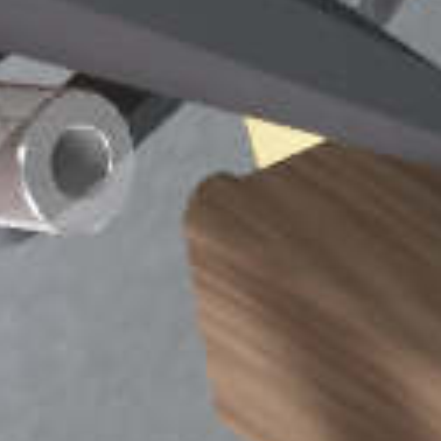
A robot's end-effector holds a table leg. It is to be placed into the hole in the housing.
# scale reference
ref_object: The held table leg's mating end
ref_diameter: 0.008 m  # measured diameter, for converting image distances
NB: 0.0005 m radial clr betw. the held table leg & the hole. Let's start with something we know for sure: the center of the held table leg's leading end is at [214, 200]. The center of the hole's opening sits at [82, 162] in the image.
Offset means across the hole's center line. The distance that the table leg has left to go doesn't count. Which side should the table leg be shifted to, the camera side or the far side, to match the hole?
The camera side, 4.2 mm.
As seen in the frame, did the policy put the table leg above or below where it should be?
Below
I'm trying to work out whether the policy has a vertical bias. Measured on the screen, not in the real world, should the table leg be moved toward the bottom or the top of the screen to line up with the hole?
Top
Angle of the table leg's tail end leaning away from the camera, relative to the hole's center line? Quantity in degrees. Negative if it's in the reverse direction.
-10
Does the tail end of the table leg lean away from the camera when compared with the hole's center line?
No
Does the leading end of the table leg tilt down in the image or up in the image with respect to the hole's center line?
Up
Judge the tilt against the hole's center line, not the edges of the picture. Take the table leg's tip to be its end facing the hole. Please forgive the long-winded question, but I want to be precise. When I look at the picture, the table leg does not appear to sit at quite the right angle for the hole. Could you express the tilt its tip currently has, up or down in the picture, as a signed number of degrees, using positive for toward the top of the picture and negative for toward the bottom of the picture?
+19°
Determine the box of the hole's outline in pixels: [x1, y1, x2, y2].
[52, 125, 110, 198]
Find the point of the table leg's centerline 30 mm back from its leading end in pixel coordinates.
[385, 308]
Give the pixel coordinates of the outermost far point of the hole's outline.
[109, 166]
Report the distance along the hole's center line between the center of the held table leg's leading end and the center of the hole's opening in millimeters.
16.4 mm
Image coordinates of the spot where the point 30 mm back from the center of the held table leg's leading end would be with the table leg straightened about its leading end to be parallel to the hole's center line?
[431, 226]
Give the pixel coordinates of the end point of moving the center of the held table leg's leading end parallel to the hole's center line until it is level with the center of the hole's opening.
[106, 187]
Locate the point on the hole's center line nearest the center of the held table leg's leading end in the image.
[192, 174]
